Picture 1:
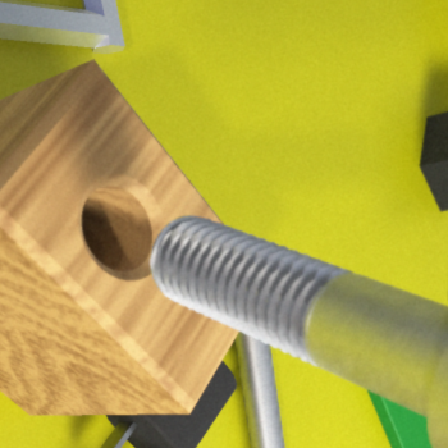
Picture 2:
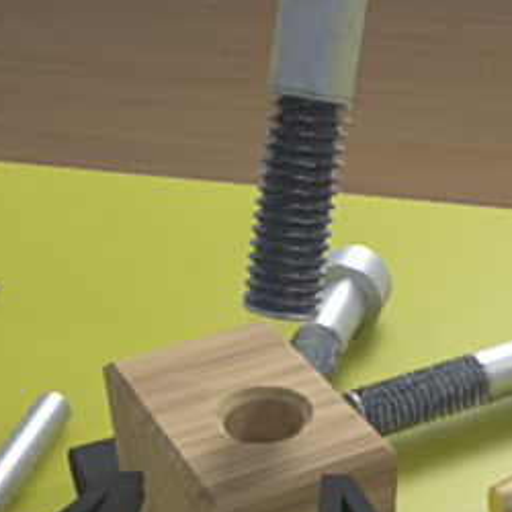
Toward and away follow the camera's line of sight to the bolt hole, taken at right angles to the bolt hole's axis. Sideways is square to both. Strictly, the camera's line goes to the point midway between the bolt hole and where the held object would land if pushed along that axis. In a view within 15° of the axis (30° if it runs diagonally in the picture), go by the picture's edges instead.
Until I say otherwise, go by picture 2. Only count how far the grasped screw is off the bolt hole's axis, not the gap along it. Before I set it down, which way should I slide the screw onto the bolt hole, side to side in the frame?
Left

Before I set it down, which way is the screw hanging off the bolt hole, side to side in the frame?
Right

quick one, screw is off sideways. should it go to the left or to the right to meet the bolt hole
to the left

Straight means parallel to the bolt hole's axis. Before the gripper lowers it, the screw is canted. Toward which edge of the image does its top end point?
Right

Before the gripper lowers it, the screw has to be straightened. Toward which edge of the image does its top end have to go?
Left

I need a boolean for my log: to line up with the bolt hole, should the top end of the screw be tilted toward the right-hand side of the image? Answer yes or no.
no

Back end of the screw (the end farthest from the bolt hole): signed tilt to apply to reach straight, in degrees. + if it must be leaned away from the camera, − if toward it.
-18°

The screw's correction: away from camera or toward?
Toward the camera.

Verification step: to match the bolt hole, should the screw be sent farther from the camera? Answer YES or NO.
NO
